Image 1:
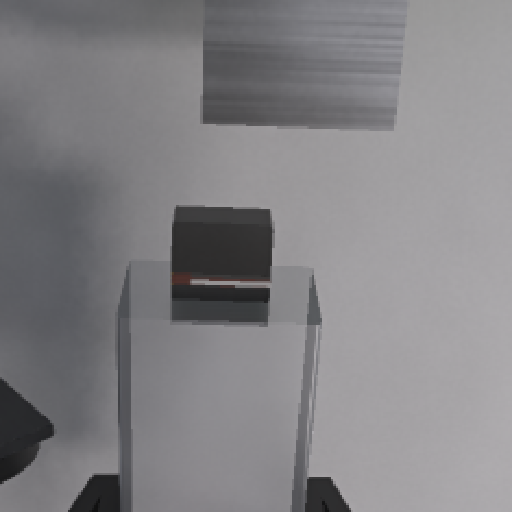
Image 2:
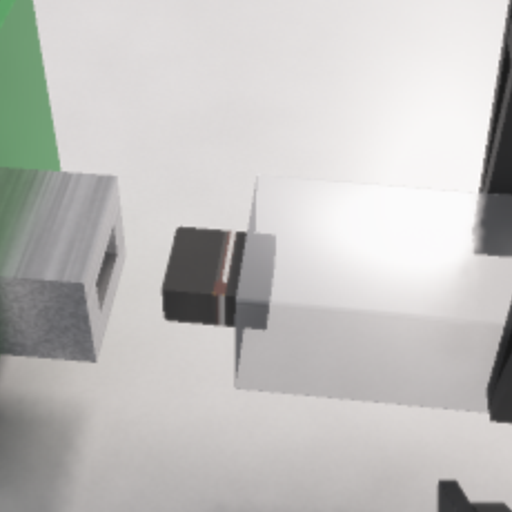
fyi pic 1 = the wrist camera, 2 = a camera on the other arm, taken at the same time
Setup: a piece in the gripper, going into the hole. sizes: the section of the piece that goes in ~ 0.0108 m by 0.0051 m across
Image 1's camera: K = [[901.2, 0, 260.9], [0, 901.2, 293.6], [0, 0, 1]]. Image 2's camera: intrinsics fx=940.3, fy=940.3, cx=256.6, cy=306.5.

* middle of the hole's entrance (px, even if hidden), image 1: (293, 110)
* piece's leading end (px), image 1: (223, 215)
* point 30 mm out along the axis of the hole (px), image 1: (279, 346)
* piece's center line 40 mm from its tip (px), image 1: (212, 509)
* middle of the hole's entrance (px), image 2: (107, 268)
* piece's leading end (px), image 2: (169, 272)
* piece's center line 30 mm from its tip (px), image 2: (425, 295)
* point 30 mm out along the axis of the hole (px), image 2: (338, 286)
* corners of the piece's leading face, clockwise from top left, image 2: (176, 228), (177, 257), (163, 318), (161, 288)
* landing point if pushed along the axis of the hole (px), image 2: (88, 266)
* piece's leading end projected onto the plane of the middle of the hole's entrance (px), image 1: (225, 126)
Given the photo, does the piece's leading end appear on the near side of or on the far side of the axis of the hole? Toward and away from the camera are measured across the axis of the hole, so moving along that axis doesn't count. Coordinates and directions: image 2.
near side
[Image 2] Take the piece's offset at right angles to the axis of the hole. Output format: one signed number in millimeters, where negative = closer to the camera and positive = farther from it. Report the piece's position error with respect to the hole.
-10.7
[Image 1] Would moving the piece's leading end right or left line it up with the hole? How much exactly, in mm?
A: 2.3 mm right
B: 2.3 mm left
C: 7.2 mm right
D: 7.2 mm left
C
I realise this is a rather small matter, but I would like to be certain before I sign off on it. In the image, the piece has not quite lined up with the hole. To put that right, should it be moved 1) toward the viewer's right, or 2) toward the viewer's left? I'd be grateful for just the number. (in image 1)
1
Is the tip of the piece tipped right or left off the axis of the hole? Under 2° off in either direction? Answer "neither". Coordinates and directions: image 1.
neither
